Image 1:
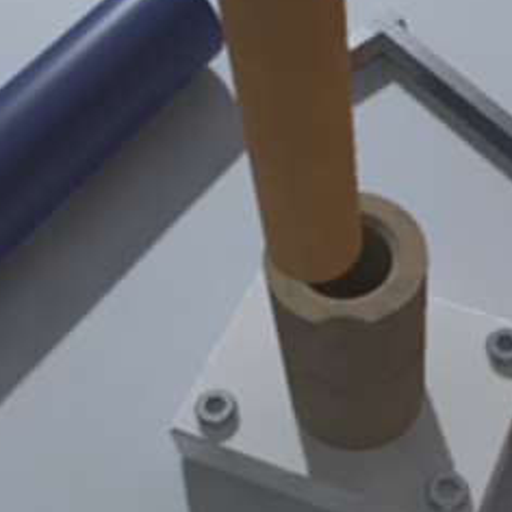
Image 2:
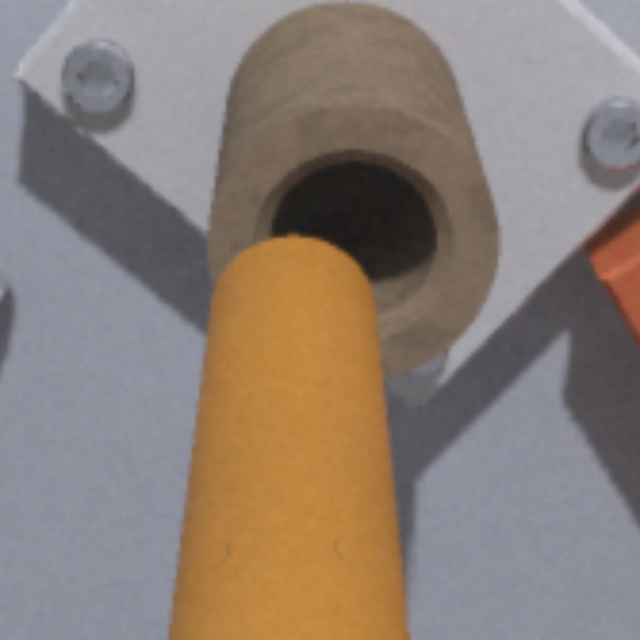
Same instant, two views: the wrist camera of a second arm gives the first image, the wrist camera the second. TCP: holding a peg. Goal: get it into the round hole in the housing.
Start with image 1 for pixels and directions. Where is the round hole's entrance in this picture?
(345,255)
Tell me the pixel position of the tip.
(313,243)
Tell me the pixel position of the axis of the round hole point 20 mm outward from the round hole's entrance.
(335,146)
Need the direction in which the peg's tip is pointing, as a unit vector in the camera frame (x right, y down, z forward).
[0.02, 0.51, 0.86]
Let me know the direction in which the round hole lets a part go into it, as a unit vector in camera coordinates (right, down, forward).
[0.02, 0.51, 0.86]
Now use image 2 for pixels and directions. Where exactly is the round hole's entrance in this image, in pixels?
(353,247)
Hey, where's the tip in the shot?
(293,315)
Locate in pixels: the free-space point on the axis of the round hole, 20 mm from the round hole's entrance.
(361,354)
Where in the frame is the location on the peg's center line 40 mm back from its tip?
(289,614)
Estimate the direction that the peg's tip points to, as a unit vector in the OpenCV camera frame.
[0.00, -0.36, 0.93]
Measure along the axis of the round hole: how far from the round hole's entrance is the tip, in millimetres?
7 mm
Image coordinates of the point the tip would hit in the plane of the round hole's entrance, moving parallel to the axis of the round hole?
(293,278)
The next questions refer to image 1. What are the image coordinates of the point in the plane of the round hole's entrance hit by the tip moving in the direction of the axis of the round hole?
(318,279)
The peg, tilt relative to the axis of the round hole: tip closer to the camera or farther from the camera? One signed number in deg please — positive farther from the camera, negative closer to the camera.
0
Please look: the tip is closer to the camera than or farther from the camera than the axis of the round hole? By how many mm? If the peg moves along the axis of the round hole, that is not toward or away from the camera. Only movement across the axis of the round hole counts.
closer, 3 mm
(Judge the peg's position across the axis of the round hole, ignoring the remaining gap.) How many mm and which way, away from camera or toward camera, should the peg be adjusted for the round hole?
3 mm away from the camera.
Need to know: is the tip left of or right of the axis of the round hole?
left
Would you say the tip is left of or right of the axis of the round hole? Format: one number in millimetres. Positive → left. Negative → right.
4
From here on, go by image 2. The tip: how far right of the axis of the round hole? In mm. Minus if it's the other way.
-4
